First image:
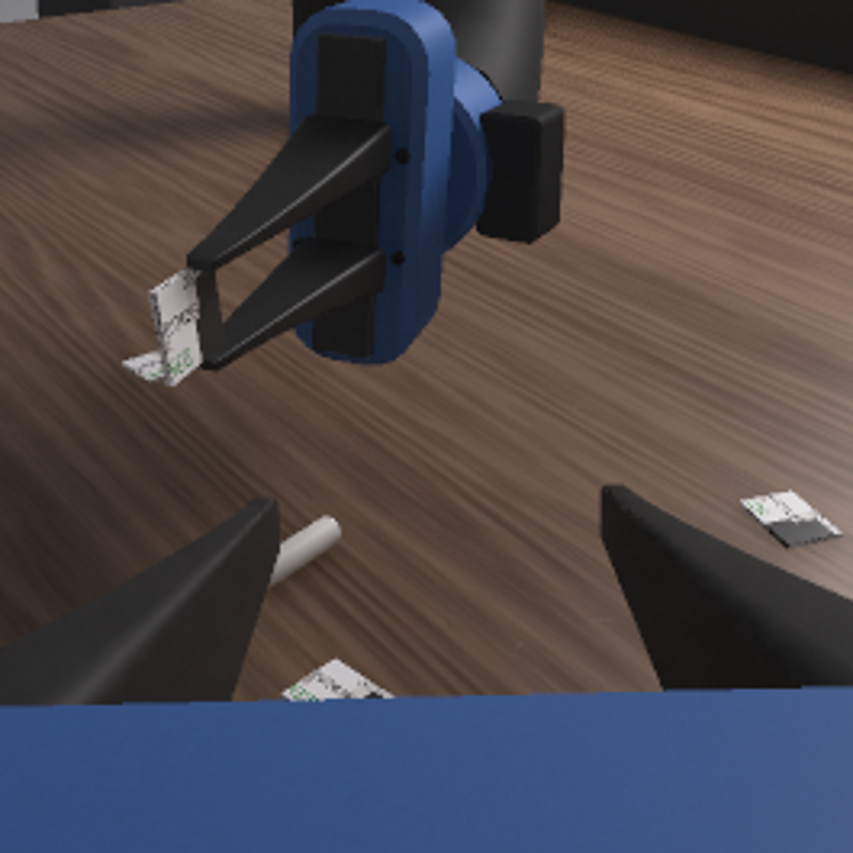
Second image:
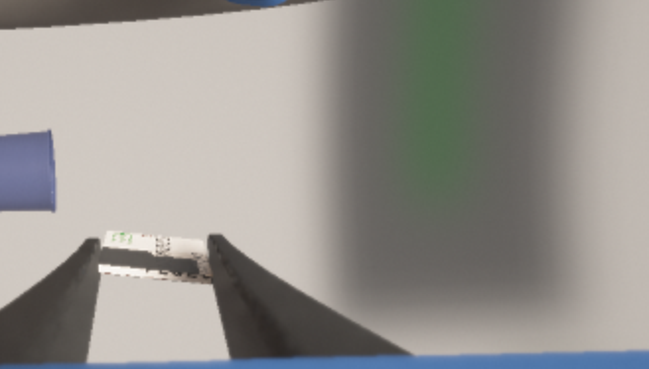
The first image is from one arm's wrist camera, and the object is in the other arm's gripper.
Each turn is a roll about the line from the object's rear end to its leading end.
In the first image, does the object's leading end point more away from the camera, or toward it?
toward
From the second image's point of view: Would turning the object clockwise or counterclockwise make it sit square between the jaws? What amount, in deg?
8° counterclockwise
